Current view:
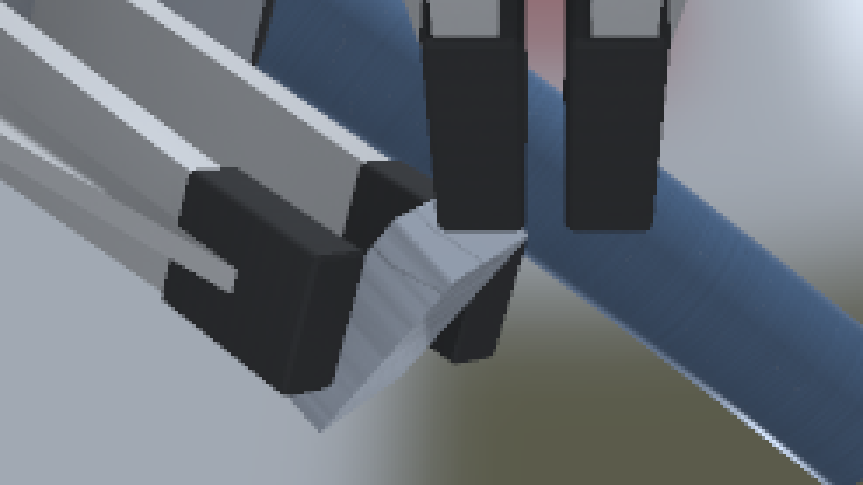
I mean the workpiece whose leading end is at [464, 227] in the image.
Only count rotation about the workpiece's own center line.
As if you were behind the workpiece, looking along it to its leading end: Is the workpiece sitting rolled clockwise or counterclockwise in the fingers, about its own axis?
Clockwise

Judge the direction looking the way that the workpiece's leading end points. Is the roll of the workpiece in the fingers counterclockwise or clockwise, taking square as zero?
Clockwise
